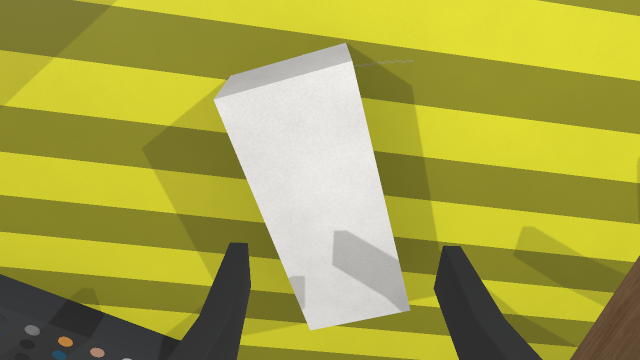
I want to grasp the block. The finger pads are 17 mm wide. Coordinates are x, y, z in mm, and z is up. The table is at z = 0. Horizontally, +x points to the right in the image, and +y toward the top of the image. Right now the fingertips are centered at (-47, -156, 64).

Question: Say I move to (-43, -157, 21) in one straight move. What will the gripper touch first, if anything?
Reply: The block

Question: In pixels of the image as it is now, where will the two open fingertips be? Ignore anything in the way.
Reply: (276, 191) and (418, 194)

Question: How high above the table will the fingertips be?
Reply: 21 mm
